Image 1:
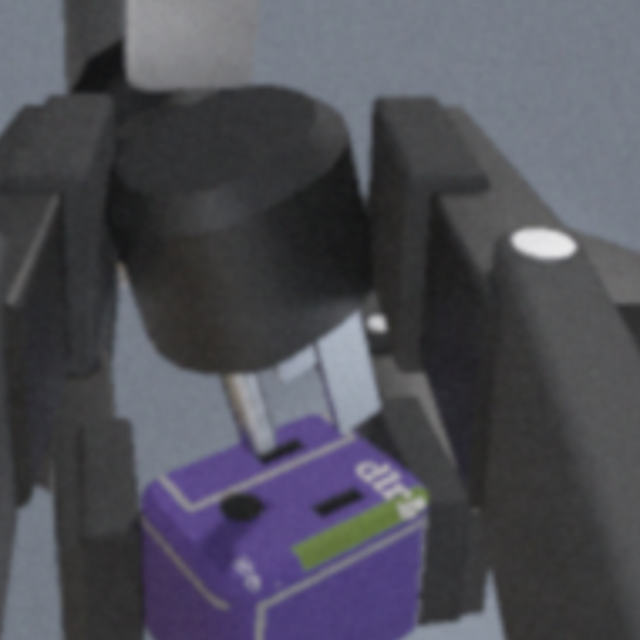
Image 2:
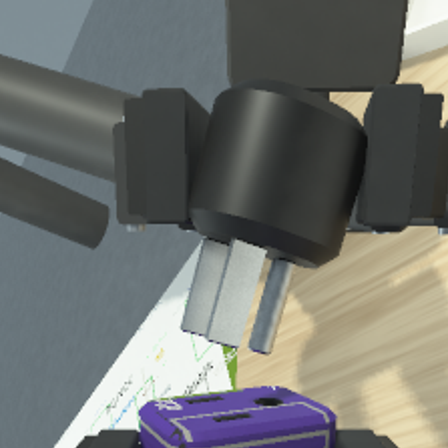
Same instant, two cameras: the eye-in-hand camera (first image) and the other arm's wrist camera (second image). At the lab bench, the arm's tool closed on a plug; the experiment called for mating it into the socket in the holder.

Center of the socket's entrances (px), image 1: (277, 489)
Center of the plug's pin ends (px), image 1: (296, 416)
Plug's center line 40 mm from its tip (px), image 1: (223, 158)
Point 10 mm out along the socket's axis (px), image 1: (279, 425)
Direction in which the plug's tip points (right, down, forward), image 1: [0.23, 0.86, 0.46]
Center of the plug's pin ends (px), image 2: (231, 345)
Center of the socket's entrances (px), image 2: (242, 405)
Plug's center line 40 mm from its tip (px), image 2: (293, 126)
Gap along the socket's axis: 11.5 mm
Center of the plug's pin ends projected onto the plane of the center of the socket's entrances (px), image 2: (231, 404)
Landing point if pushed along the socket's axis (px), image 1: (294, 491)
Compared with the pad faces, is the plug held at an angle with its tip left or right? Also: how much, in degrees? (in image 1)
Right, 14 deg
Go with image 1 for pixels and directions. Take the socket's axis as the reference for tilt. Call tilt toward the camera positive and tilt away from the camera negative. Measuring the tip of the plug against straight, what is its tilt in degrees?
-11°
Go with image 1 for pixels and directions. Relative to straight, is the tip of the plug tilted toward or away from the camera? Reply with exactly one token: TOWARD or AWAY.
AWAY
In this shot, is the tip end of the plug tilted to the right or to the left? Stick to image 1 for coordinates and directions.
It's tilted to the right.
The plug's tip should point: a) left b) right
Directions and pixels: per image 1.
a
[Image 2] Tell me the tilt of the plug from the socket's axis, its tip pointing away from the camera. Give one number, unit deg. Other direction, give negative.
-8
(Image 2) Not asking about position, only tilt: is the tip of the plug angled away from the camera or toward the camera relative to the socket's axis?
Toward
